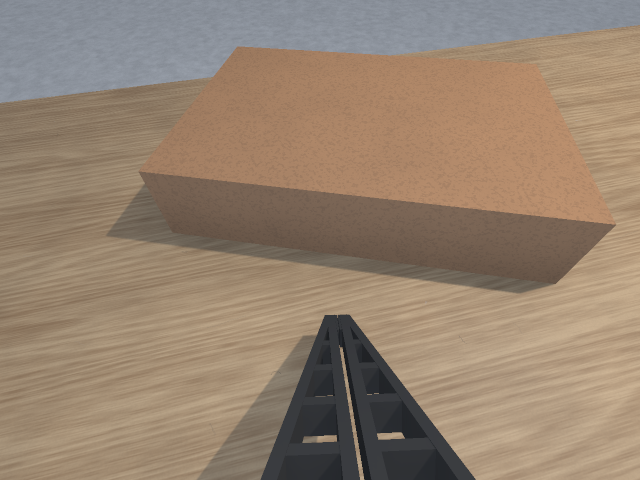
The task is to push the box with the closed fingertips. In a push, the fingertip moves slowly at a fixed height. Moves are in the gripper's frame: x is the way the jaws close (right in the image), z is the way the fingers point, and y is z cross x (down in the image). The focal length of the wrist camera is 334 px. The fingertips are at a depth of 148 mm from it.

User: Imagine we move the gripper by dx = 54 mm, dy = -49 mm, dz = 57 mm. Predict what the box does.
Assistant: It slides, and turns counterclockwise by about 15° (seen from above).
